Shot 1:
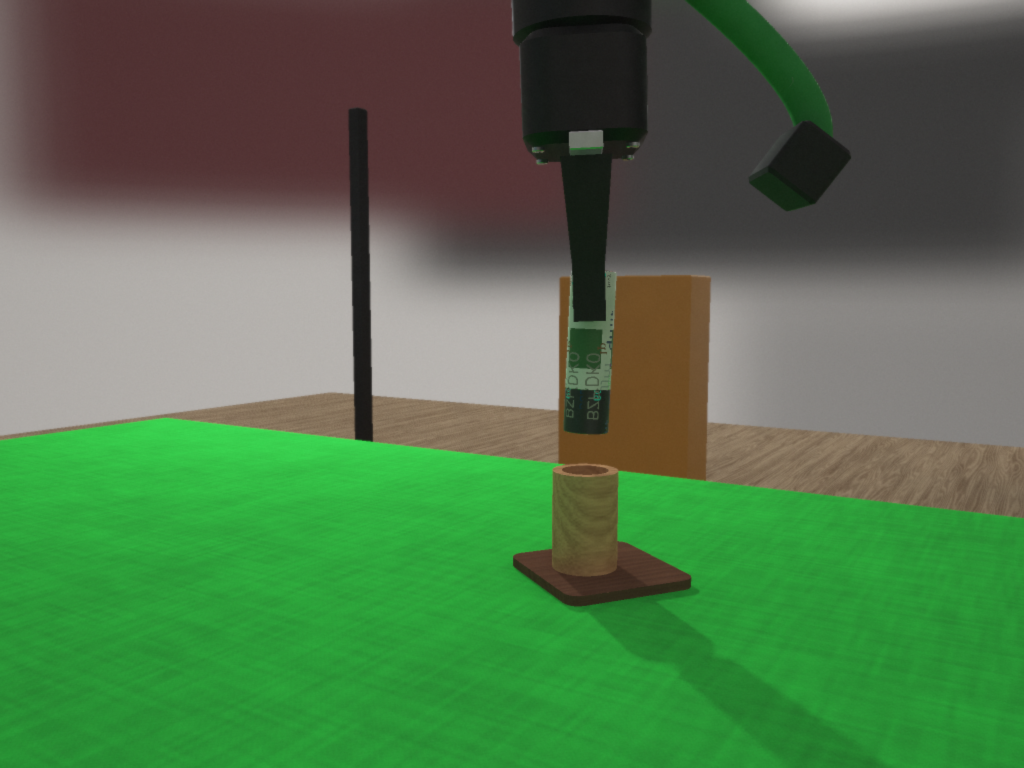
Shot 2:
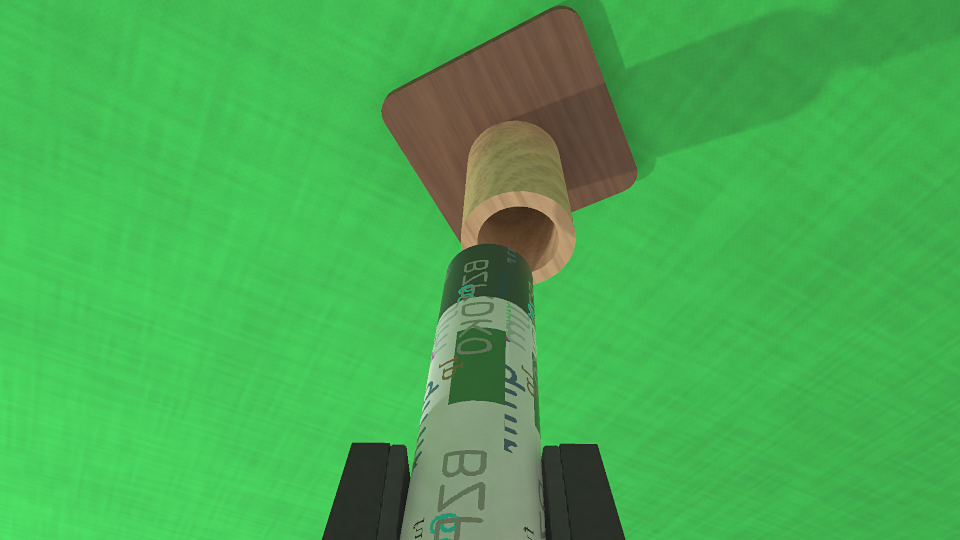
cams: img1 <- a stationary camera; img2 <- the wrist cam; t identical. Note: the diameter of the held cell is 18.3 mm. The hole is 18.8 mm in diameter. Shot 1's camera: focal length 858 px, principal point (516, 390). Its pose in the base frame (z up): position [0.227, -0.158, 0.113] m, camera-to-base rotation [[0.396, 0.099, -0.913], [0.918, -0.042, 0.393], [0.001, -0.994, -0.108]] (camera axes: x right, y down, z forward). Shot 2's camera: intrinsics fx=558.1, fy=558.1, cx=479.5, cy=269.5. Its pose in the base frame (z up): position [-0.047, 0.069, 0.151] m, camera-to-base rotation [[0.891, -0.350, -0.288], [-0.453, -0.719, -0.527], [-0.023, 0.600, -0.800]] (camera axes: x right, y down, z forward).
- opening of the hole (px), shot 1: (585, 470)
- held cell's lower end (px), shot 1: (585, 431)
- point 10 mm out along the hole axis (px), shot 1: (585, 445)
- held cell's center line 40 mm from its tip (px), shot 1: (590, 333)
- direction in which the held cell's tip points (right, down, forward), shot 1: [-0.04, 1.00, 0.08]
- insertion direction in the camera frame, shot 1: [0.00, 0.99, 0.11]
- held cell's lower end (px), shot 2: (489, 279)
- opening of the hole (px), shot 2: (518, 241)
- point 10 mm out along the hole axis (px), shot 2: (519, 267)
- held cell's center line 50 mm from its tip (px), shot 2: (476, 492)
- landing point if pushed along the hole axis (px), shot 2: (489, 241)
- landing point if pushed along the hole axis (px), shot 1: (585, 466)
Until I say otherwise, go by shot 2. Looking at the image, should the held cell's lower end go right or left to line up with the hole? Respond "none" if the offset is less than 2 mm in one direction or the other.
right
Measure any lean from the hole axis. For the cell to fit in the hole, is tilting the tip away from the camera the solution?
No
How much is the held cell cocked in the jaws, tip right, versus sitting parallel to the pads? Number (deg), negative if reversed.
+2.9
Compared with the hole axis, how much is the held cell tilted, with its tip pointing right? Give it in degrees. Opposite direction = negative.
+1.4
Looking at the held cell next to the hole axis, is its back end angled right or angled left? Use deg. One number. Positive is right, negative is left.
-1.4
